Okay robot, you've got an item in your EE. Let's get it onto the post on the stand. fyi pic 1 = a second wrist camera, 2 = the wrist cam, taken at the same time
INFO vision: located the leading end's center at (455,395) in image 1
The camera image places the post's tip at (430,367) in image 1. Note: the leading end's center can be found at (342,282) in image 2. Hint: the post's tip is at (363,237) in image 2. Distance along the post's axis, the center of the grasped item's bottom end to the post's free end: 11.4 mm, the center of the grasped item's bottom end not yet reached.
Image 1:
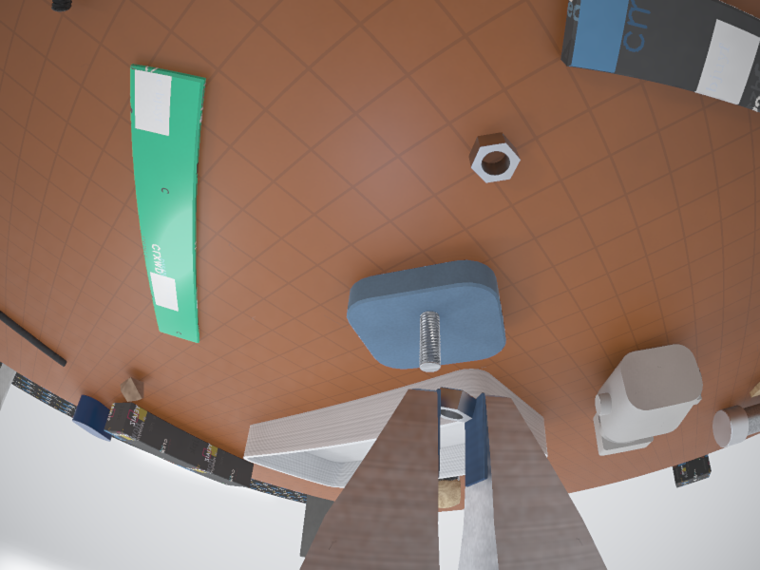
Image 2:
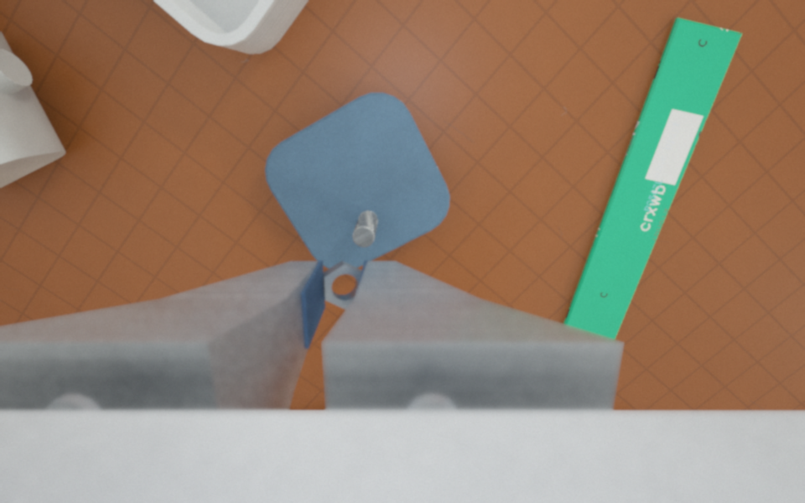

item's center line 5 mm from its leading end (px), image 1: (450,414)
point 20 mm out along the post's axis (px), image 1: (429,436)
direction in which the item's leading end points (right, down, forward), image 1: [0.33, -0.80, 0.51]
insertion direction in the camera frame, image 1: [0.07, -0.77, 0.63]
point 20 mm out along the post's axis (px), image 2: (355,264)
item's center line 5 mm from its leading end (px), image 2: (345,287)
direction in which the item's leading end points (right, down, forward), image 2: [-0.25, -0.17, 0.95]
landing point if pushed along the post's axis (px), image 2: (348,265)
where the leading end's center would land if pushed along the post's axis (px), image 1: (454,355)
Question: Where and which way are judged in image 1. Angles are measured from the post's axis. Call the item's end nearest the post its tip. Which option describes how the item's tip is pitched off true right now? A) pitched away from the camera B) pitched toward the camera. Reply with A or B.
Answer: B
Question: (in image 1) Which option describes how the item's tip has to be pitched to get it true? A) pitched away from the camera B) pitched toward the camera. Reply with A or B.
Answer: A
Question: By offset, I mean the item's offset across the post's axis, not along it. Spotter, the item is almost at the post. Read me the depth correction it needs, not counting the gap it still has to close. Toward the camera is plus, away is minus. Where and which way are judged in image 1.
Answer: -6.5 mm
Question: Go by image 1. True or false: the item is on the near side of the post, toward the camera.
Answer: True
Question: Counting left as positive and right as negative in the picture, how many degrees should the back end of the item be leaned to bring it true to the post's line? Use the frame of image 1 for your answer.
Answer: -17°
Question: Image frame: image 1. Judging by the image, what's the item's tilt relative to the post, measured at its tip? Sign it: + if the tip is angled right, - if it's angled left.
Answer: 17°
